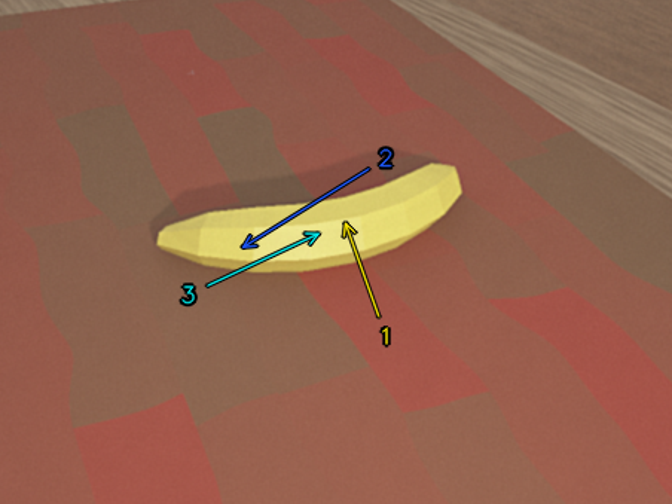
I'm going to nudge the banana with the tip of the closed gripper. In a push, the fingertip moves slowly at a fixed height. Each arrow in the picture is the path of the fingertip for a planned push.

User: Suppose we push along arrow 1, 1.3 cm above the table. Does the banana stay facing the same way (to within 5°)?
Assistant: Yes.
